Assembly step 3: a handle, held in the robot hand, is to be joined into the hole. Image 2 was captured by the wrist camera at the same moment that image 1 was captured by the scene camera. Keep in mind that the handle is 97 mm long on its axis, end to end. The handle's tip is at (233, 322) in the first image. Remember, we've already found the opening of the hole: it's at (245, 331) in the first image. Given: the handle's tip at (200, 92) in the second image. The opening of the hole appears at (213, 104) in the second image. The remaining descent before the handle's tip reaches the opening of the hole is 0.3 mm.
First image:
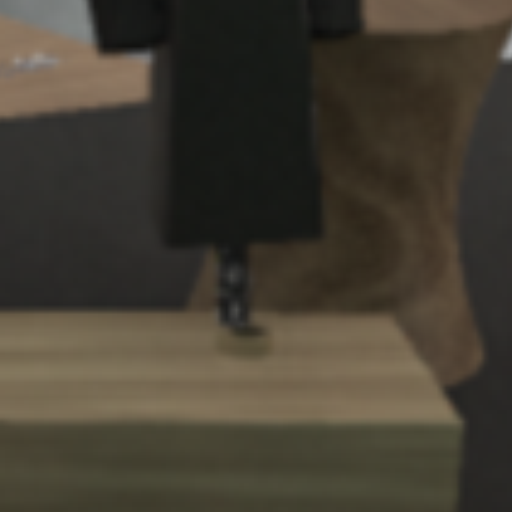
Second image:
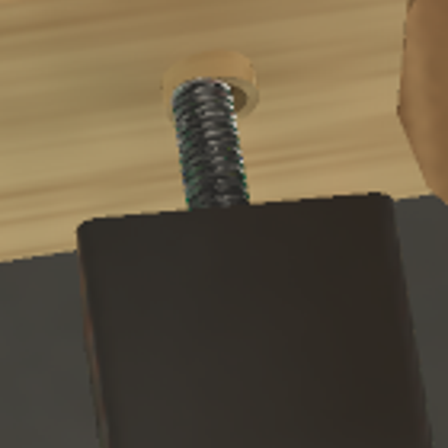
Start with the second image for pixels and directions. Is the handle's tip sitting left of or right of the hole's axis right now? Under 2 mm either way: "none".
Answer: none
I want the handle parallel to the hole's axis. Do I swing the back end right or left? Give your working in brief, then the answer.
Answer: Tip at (200, 92)
30 mm back along its center line: (249, 401)
If it were straight, that would be at (274, 395)
The difference has a component of 25.5 px left
At about 11.91 px/mm, that's 25.5 / 11.91 = 2.1 mm
Its back end leans asin(2.1 / 30) = 4° that way, so its tip points right
Answer: right
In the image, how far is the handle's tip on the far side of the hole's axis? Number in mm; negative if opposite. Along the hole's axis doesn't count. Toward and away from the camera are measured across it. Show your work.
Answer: The second image: tip at (200, 92), hole at (213, 104)
The first image: tip at (233, 322), hole at (245, 331)
Let g be the gap along the axis, d the offset away from the second image's camera, and s the offset to the right in the second image
s ≈ -0.9 mm
In the second image it looks -1.4 mm out along the axis: 0.85 g + 0.52 d = -1.4
In the first image it looks 1.3 mm out along the axis: 0.94 g - 0.32 d + 0.12 s = 1.3
Solving: g = 0.4 mm, d = -3.3 mm
Answer: -3.3
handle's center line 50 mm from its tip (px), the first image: (230, 40)
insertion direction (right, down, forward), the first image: [-0.01, 0.97, 0.23]
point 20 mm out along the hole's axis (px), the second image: (260, 293)
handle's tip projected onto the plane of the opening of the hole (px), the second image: (199, 89)
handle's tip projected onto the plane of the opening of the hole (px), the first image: (233, 324)
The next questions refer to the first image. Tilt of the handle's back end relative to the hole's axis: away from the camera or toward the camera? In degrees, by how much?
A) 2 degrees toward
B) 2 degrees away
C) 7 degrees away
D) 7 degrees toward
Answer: A
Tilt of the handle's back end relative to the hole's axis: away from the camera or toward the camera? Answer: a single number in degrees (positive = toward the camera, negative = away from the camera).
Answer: 2
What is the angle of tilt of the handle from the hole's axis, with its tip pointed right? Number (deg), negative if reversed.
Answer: 4
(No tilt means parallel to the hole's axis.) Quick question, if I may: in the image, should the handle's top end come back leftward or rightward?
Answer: It should come back 4° rightward.
